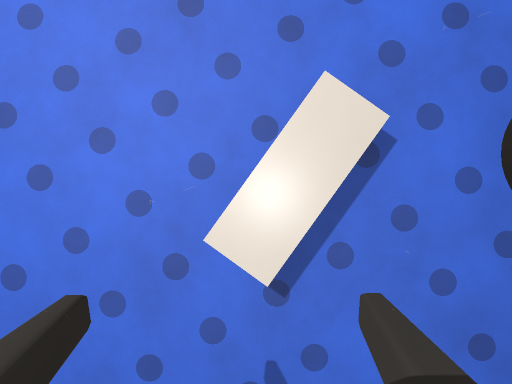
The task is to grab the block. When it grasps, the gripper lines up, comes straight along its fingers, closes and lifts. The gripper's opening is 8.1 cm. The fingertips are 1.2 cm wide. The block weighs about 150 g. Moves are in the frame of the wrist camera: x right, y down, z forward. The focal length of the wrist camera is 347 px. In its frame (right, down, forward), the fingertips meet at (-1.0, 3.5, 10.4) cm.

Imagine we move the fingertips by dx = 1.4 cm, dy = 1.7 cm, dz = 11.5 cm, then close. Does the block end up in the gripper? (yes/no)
no

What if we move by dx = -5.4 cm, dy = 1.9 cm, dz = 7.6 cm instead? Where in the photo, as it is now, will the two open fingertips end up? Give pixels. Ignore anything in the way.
(56, 296) and (211, 295)

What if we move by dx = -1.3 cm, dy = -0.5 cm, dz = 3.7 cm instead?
(102, 266) and (300, 264)

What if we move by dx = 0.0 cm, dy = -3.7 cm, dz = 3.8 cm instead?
(133, 188) and (331, 185)

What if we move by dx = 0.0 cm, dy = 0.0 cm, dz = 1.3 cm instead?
(108, 296) and (347, 295)
